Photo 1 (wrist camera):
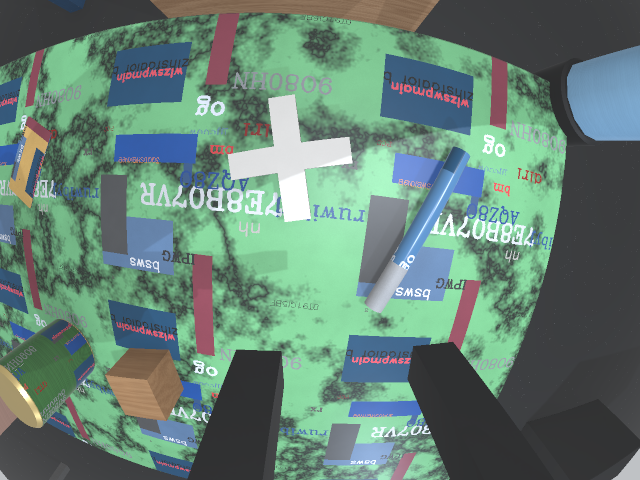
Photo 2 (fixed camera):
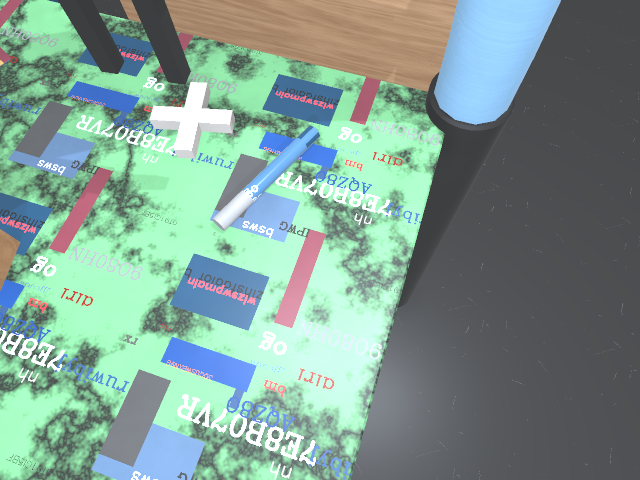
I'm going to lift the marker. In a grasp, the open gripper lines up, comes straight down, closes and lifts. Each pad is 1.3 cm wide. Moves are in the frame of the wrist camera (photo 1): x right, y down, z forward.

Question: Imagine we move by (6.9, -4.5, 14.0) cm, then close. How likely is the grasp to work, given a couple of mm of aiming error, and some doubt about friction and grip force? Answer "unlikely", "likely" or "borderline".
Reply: likely
